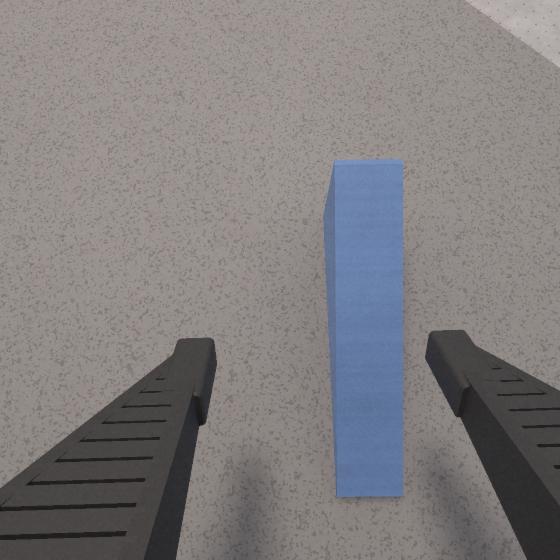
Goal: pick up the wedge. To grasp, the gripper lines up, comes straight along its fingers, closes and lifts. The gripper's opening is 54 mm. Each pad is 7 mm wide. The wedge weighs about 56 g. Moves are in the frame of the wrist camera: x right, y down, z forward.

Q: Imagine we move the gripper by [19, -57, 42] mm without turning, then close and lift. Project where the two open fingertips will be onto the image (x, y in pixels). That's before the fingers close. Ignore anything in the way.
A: [287, 173] and [438, 168]

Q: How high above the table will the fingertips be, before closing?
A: 38 mm

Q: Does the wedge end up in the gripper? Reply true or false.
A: true

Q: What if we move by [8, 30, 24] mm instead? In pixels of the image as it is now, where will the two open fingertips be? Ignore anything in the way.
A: [253, 433] and [425, 427]

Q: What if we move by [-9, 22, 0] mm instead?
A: [182, 435] and [392, 428]
